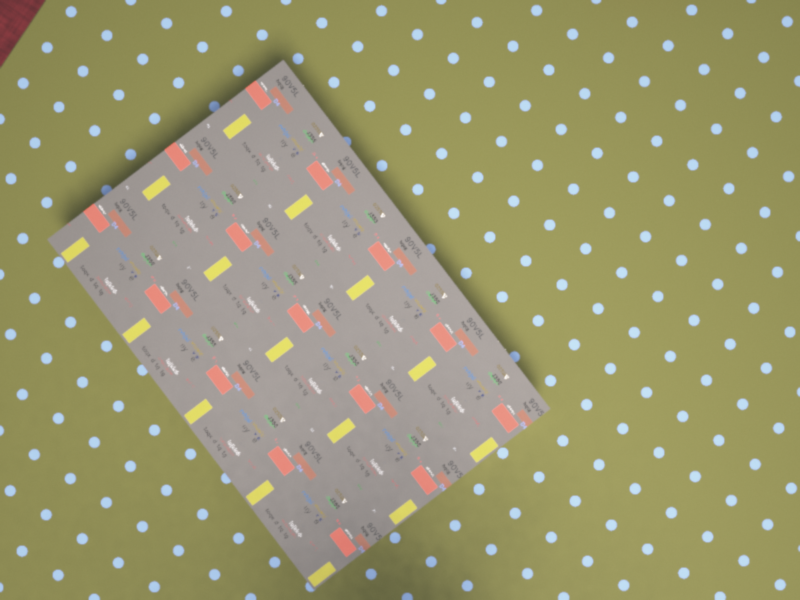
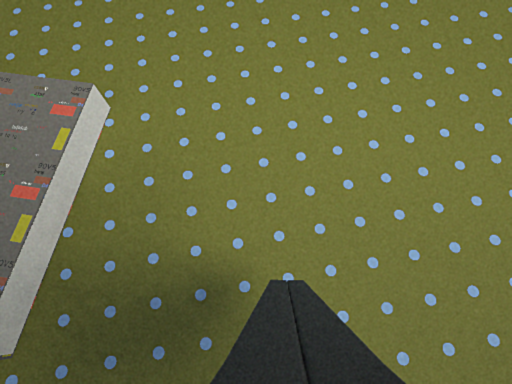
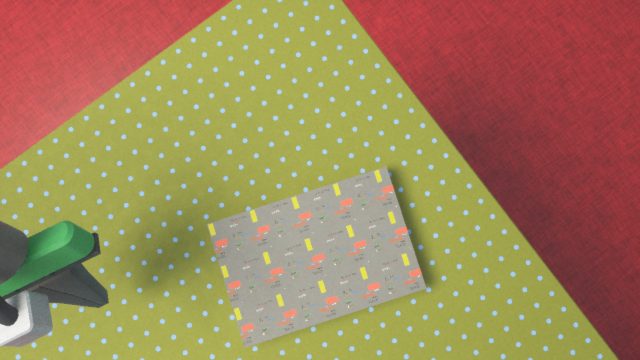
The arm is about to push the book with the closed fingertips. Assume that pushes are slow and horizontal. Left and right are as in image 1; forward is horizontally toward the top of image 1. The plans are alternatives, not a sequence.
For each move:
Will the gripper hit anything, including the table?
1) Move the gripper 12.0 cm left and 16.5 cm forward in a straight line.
No.
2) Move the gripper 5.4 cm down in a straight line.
Yes.
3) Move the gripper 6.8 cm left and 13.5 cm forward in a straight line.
No.
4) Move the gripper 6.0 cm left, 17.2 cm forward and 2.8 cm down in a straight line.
Yes.
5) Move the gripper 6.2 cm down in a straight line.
Yes.
